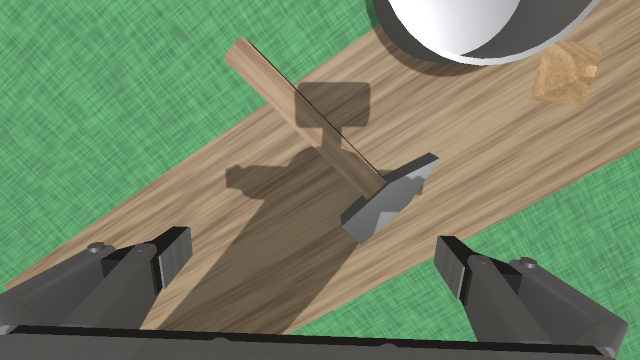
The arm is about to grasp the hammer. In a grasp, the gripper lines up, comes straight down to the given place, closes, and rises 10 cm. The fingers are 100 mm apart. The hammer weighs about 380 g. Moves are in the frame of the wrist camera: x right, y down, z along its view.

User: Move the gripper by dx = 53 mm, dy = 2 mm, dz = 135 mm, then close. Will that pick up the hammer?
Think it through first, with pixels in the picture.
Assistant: Open fingertips: (320, 211) and (436, 215)
Their height above the table: 14 mm
Way in: clear.
The fingers overlap it by 10 mm from their tips.
Width at the pads: 38 mm
Once gripped, the pads press on it about 10° from head-on.
Weight: about 380 g
Center of mass: (375, 193), 18 mm horizontally from the middle of where it's gripped
The pads can hold that.
Answer: Yes

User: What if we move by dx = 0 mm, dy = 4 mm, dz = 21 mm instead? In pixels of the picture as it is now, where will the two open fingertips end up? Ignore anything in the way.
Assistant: (210, 241) and (418, 248)

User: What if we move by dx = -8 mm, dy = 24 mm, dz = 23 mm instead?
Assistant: (196, 279) and (401, 287)

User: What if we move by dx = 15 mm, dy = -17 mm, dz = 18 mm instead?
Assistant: (240, 196) and (452, 203)

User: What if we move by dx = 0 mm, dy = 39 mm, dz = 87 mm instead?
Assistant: (244, 270) and (386, 275)
